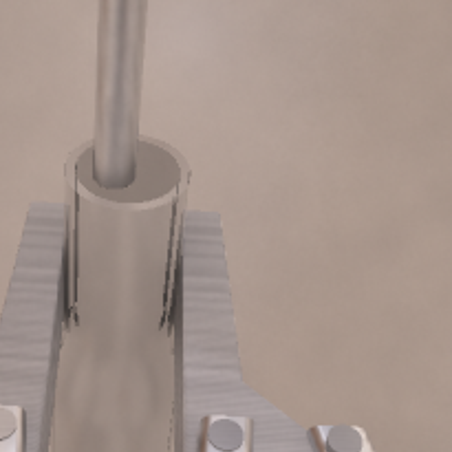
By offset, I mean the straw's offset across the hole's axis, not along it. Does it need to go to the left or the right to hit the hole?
right
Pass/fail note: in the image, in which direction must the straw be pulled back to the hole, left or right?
Right
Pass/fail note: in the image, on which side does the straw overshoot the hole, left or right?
Left
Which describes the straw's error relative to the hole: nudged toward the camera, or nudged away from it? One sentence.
It's nudged toward the camera.
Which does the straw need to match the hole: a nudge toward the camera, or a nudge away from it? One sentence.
It needs a nudge away from the camera.
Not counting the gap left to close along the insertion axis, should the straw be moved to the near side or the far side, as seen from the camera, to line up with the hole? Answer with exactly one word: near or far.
far
